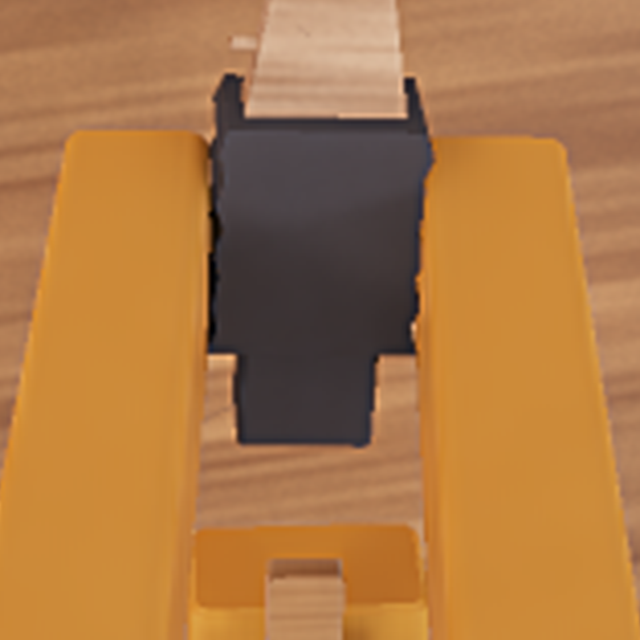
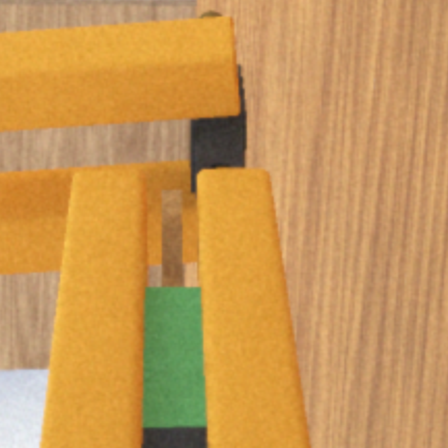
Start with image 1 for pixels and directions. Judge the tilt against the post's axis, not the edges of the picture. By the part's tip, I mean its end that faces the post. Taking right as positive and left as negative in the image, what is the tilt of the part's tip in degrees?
-3°

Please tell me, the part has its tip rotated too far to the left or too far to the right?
Too far to the left.

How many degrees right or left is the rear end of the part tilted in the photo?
3° right.

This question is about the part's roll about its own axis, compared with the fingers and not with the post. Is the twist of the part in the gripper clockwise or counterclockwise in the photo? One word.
counterclockwise

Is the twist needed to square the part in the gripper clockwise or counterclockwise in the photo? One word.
clockwise

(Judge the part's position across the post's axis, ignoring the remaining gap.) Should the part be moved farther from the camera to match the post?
No
